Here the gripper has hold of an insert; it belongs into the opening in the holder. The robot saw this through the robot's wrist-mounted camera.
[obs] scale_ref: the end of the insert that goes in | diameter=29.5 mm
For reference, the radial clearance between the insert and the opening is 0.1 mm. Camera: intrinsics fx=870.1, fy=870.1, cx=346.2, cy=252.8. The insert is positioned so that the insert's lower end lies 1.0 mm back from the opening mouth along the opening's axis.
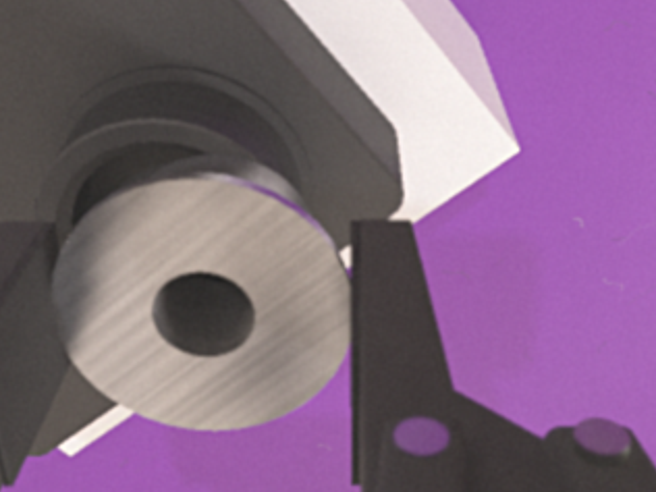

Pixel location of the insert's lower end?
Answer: (220, 243)

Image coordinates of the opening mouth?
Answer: (166, 241)

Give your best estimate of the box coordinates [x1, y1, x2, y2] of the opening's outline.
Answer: [68, 153, 263, 318]

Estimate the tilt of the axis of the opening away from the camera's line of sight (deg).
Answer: 34°

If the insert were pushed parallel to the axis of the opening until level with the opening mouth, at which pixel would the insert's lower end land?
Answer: (221, 240)

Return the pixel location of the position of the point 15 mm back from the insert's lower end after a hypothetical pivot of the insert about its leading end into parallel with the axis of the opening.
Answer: (207, 302)

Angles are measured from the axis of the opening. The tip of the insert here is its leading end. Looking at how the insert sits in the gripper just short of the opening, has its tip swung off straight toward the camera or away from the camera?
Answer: Its tip has swung 3° away from the camera.

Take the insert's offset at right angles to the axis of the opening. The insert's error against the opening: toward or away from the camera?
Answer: Toward

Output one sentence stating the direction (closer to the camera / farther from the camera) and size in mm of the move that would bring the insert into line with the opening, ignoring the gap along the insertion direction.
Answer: Move it 3 mm farther from the camera.
